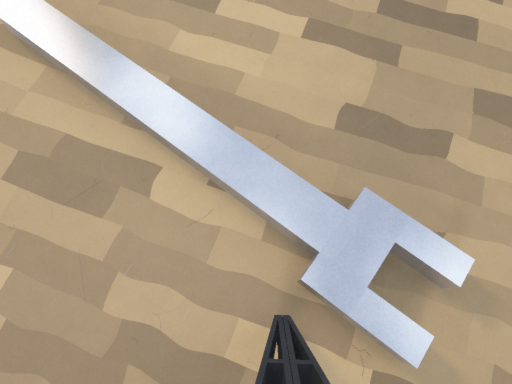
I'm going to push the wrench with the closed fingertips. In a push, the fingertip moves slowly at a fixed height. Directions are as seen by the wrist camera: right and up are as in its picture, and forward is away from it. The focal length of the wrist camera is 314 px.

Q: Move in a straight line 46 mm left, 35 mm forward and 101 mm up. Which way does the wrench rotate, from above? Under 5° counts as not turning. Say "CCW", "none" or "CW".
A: none

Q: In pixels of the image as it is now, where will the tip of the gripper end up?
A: (181, 85)

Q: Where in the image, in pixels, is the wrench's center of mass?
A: (208, 146)

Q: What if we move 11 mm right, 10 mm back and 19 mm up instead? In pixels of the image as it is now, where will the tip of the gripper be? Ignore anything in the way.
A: (317, 282)
